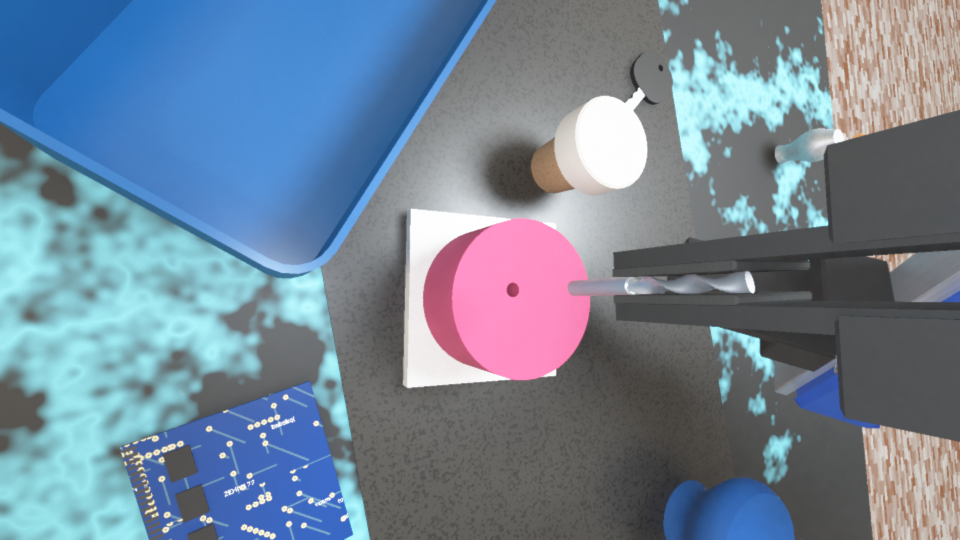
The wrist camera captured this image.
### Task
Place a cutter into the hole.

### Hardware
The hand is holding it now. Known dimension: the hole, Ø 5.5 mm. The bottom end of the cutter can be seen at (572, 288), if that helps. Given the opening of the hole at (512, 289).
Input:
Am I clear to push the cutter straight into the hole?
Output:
Yes. It's lined up and straight, so guide it straight in.
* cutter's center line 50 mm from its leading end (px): (728, 282)
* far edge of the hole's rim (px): (519, 289)
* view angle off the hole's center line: 30°
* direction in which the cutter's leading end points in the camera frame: [-0.44, 0.06, 0.90]
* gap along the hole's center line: 3.5 cm
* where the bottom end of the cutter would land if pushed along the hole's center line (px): (513, 289)
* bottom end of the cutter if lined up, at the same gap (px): (571, 288)
